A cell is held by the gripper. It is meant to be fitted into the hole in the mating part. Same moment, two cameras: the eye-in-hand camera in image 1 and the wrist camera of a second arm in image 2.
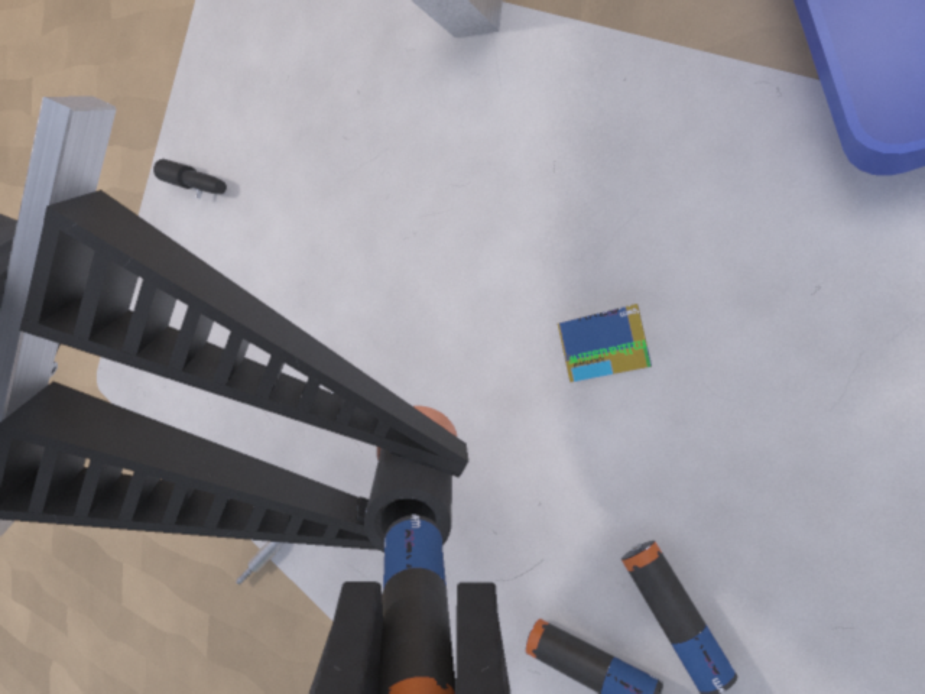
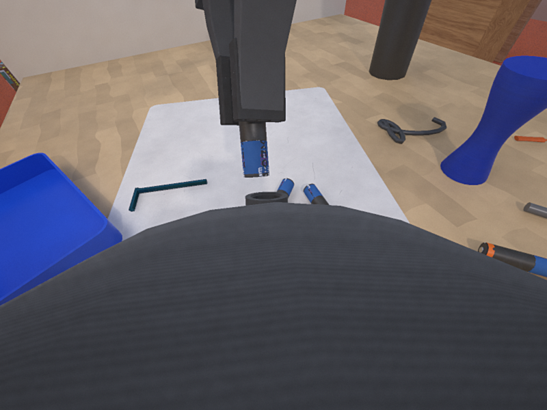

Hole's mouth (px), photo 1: (407, 524)
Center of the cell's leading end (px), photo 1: (413, 537)
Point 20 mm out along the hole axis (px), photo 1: (400, 579)
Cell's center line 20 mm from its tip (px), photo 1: (415, 598)
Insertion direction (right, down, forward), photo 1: [0.00, -0.37, 0.93]
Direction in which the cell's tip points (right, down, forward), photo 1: [-0.10, -0.36, 0.93]
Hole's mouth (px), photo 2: (266, 195)
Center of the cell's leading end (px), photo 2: (256, 176)
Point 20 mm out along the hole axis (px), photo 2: (265, 159)
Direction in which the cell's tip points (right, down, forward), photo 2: [0.07, 0.98, 0.16]
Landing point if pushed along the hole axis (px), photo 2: (257, 195)
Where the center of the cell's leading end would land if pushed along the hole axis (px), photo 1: (416, 511)
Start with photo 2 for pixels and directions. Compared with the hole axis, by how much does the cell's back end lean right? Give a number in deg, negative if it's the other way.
-2
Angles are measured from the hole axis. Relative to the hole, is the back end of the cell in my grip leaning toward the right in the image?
No
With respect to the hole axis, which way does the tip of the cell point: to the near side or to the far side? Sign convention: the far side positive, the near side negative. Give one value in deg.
-5
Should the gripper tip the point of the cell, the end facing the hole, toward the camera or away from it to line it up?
Away from it
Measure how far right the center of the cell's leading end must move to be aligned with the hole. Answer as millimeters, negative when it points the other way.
5
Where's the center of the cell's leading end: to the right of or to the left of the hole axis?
Left
